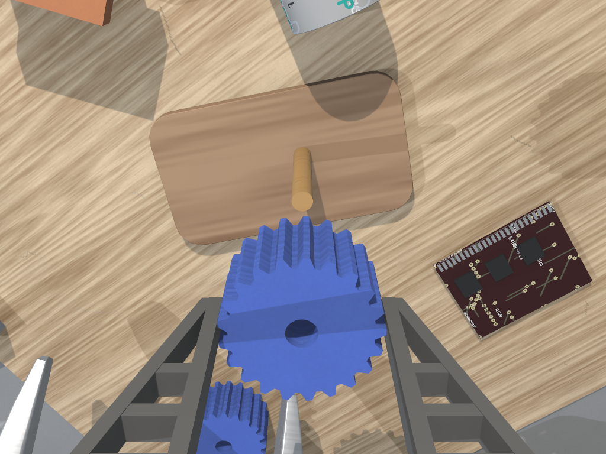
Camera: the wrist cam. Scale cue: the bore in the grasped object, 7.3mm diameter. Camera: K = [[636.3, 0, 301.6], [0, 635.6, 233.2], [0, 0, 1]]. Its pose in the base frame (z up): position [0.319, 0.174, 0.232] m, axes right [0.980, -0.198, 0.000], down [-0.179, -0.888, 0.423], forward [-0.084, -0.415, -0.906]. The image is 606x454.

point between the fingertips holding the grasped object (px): (302, 307)
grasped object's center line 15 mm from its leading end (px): (301, 316)
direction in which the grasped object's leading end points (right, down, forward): [0.00, -0.42, 0.91]
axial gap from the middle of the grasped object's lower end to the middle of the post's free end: 43.4 mm
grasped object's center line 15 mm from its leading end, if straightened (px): (301, 316)
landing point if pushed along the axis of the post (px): (301, 214)
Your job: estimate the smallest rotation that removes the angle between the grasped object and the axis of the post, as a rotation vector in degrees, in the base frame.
[0, 0, 0]
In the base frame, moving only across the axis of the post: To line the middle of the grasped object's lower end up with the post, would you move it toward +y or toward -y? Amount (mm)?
4.4 mm +y
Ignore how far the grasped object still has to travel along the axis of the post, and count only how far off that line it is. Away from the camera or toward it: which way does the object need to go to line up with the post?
toward
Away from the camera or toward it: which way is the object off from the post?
away
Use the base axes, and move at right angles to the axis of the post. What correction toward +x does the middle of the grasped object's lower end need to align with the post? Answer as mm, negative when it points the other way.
1.0
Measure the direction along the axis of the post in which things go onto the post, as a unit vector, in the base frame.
[0.00, 0.00, -1.00]
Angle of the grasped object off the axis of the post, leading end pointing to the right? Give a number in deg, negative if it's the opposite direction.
0.0
